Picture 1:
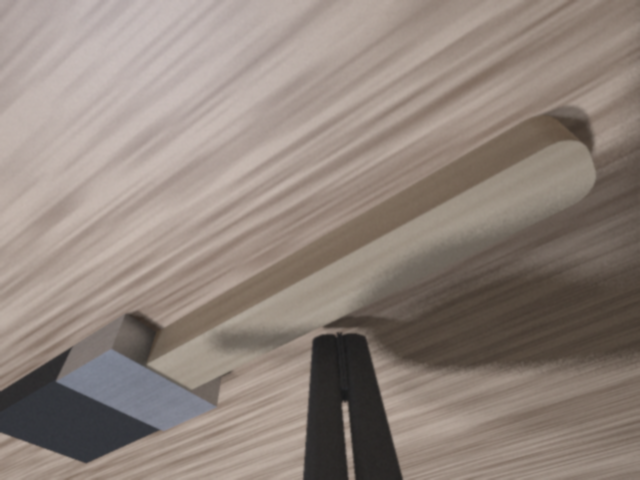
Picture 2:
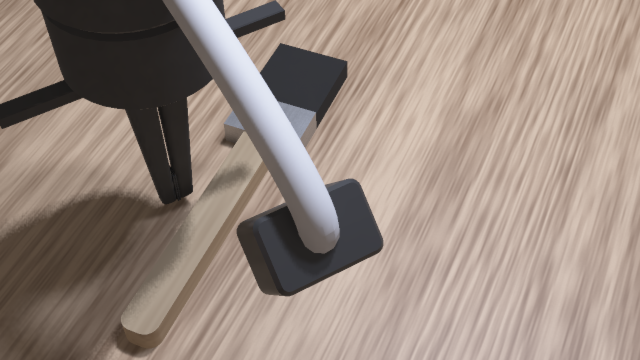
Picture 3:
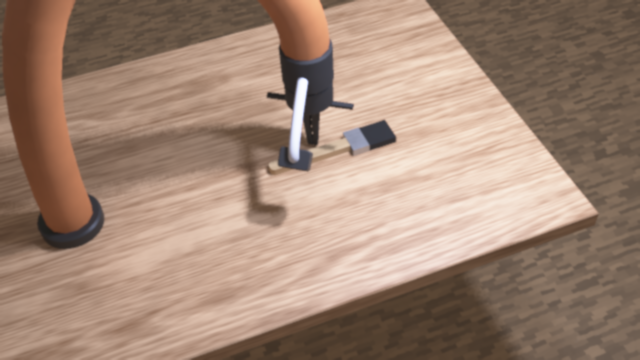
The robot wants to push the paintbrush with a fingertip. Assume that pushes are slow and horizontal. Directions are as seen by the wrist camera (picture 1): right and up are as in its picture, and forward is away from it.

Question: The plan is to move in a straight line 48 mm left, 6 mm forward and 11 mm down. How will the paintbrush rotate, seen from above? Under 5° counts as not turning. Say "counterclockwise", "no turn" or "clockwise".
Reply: no turn

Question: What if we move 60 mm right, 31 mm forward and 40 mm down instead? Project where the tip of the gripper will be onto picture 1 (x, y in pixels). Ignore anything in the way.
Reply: (492, 426)
